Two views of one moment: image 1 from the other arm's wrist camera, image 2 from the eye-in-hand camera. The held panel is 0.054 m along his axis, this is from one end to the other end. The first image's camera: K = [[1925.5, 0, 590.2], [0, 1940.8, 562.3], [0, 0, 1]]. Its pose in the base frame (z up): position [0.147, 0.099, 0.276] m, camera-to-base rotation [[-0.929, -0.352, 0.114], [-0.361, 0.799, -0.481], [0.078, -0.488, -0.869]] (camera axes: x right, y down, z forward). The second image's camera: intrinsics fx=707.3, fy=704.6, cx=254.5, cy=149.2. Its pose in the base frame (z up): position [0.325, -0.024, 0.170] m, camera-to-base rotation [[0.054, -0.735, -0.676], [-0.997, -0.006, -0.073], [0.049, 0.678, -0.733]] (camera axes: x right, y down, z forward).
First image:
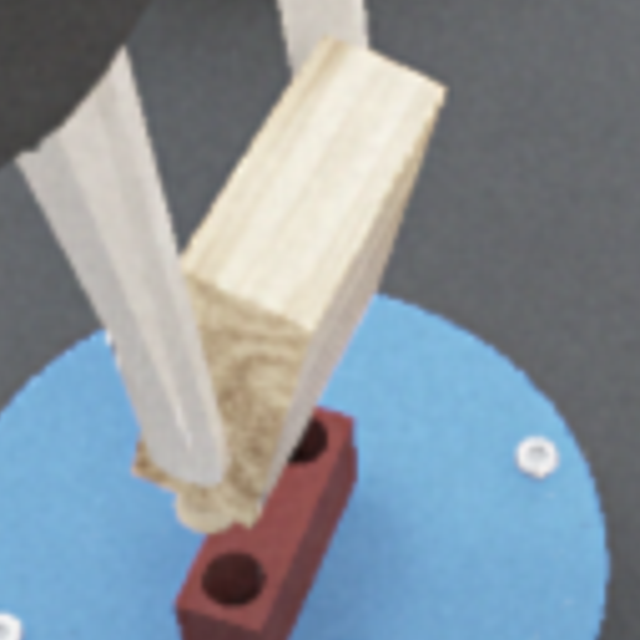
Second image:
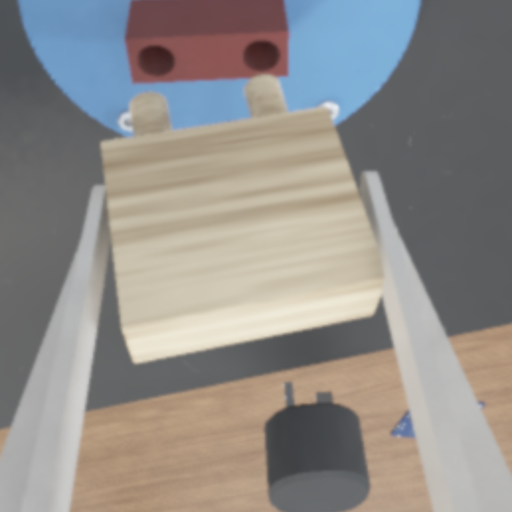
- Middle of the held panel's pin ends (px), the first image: (240, 445)
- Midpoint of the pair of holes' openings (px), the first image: (266, 507)
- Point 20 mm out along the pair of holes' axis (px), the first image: (256, 432)
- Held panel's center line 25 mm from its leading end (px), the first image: (274, 329)
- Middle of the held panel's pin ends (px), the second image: (205, 93)
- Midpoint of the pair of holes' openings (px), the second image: (208, 58)
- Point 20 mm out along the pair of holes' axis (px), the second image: (209, 111)
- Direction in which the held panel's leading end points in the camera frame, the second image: [-0.21, -0.79, 0.57]
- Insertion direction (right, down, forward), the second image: [-0.05, -0.68, 0.73]
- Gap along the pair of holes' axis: 1.65 cm
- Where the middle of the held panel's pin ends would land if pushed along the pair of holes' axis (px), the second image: (205, 50)
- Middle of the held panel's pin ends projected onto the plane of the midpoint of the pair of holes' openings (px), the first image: (249, 506)
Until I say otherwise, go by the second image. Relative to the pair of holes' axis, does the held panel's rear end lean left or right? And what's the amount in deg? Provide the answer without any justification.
10.1° right
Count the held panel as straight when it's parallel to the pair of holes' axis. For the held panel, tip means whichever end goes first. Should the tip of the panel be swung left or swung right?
It should be swung right.
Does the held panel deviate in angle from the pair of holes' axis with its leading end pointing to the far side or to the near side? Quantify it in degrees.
11.1° to the near side
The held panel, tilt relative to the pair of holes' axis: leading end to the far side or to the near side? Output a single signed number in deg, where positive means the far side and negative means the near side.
-11.1
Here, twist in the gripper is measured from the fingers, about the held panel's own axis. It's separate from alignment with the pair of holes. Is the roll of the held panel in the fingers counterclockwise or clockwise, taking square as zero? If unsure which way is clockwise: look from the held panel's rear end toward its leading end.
Clockwise
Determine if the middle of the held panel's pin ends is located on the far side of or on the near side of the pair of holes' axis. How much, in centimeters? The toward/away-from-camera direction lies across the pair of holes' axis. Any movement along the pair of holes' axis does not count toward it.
0.23 cm to the near side
